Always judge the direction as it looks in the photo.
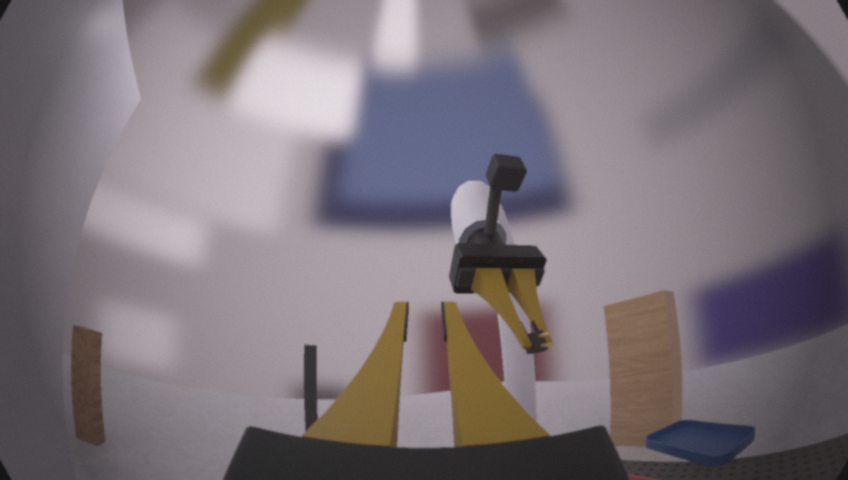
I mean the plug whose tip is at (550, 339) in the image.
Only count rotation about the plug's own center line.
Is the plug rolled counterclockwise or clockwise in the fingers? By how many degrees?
Counterclockwise, 11°

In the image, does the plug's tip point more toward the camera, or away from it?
Toward
